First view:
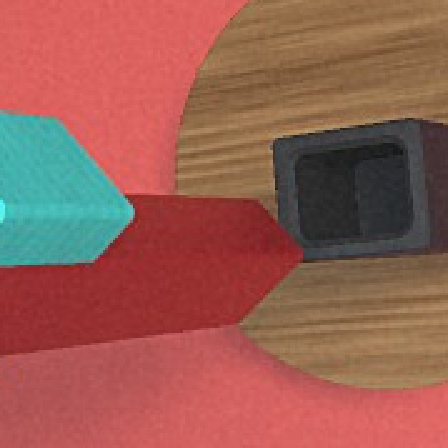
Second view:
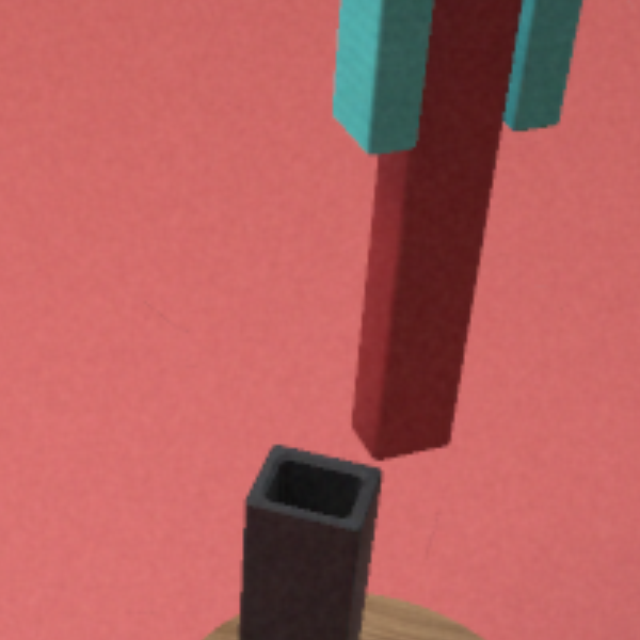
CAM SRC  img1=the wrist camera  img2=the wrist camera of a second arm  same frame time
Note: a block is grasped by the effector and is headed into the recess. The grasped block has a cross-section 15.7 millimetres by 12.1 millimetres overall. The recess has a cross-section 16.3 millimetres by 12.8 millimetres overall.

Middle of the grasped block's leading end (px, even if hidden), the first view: [243, 262]
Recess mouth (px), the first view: [348, 192]
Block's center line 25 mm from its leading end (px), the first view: [165, 266]
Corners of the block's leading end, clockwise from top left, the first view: [253, 201], [301, 255], [234, 321], [188, 268]
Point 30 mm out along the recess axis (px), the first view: [263, 188]
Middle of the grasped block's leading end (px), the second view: [399, 436]
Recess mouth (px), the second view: [315, 484]
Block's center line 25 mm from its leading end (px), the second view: [414, 323]
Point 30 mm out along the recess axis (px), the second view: [327, 353]
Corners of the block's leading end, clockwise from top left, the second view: [353, 427], [422, 412], [446, 446], [376, 461]
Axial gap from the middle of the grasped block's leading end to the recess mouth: 8.8 mm
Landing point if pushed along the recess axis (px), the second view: [394, 472]
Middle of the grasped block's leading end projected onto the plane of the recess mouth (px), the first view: [268, 260]
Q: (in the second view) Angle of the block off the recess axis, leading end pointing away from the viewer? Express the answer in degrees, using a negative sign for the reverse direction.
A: -0.1
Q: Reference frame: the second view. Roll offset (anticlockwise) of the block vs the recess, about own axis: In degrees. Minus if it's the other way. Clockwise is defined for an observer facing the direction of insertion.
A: +37.7
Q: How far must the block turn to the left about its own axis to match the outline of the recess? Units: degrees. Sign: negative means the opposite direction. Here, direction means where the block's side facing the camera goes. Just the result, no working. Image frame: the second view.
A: +37.7
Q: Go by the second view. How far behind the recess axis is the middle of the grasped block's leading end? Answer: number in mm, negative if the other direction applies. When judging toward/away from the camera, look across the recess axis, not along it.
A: +6.2
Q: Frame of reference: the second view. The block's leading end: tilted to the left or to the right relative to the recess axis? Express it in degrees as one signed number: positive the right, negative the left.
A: +0.7
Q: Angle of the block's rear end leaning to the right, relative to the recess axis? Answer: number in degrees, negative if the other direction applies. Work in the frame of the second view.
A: -0.7
